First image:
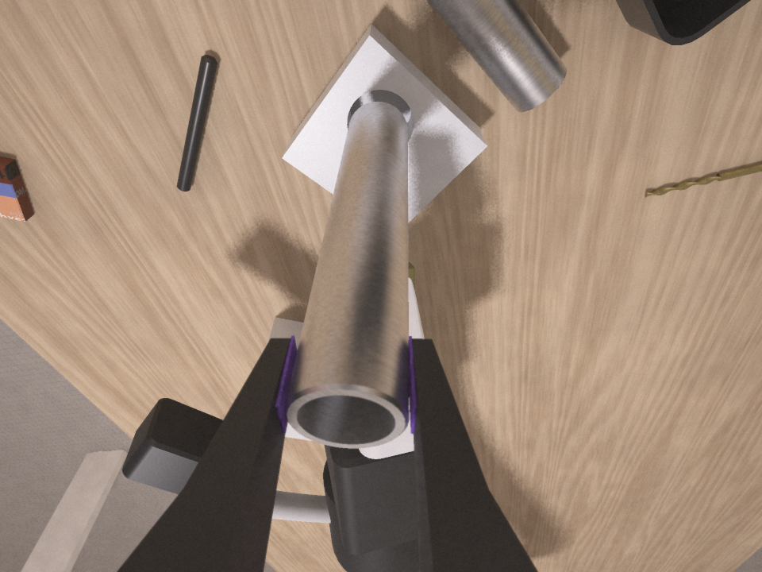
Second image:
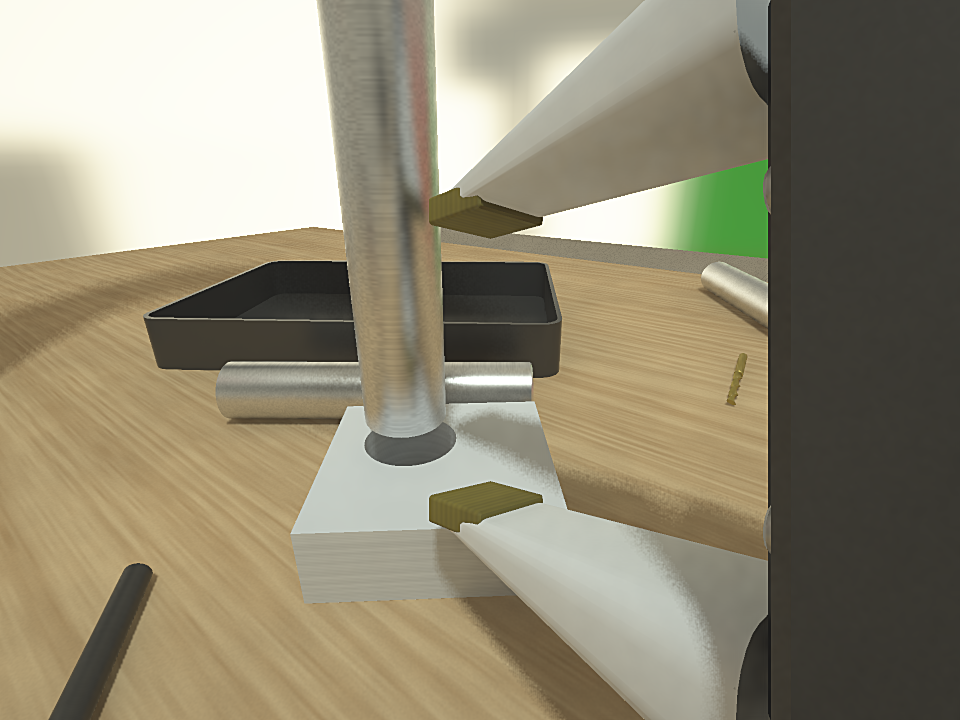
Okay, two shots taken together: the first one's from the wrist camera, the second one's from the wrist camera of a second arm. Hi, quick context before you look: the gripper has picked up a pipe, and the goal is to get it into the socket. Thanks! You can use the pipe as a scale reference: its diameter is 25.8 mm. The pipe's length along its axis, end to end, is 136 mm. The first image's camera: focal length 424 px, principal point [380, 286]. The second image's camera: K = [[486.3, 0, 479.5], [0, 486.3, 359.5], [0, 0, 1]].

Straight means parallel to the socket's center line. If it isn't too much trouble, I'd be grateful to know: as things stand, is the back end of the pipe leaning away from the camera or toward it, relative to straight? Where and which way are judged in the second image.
Toward
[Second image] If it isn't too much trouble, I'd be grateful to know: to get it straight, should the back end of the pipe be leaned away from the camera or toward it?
Away
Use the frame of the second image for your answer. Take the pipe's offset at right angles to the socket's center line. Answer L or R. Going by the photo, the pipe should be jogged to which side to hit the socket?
R
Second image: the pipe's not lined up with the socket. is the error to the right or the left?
to the left
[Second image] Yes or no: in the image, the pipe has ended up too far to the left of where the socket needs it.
Yes
